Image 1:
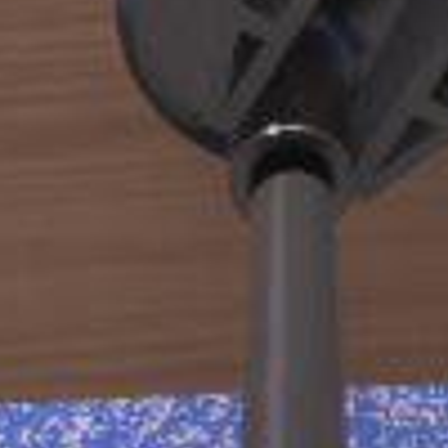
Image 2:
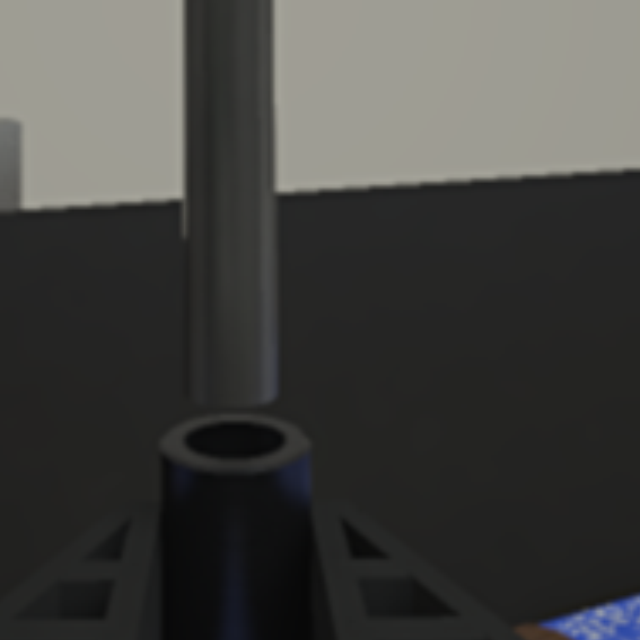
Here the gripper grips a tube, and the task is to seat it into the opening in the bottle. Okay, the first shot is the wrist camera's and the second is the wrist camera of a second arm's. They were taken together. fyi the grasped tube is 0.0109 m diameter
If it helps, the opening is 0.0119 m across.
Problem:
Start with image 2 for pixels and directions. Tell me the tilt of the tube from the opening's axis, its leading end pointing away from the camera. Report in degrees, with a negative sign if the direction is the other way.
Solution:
0
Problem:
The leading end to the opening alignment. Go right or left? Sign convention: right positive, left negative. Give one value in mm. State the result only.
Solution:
0.4
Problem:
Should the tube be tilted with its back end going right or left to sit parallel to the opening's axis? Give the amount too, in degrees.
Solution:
0°
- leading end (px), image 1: (293, 208)
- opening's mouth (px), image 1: (291, 183)
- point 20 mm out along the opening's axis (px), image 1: (291, 279)
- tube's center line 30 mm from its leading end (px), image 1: (293, 374)
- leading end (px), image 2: (231, 391)
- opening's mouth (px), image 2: (235, 439)
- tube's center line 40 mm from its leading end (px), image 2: (228, 46)
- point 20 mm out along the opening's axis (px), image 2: (233, 261)
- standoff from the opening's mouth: 5.2 mm
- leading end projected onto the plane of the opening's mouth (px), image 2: (231, 438)
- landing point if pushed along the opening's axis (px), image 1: (293, 185)
